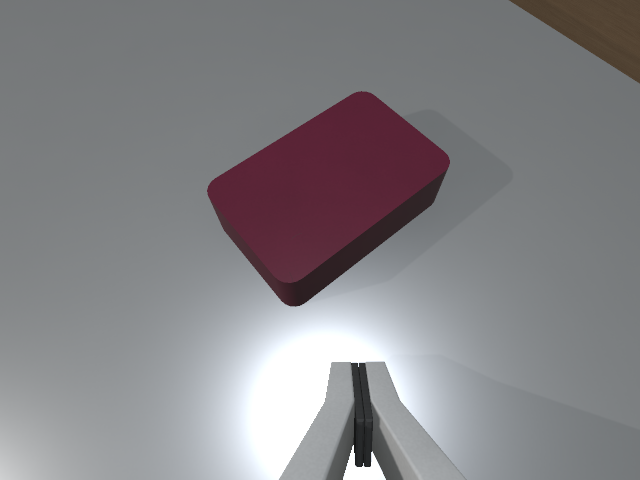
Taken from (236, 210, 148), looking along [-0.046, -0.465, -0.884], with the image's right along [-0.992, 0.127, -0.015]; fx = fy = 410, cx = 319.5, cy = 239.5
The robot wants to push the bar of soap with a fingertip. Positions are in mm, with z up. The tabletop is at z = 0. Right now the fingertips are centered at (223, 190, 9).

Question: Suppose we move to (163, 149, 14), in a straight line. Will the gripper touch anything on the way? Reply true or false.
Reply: false

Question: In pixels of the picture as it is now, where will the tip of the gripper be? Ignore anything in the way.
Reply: (503, 241)

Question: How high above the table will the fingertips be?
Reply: 14 mm

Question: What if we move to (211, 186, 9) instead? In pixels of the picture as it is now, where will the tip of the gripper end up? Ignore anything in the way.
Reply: (392, 366)

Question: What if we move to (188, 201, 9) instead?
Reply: (474, 405)

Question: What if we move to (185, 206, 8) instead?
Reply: (488, 420)

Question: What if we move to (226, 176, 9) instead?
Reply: (342, 340)

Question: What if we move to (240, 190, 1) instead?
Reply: (307, 393)
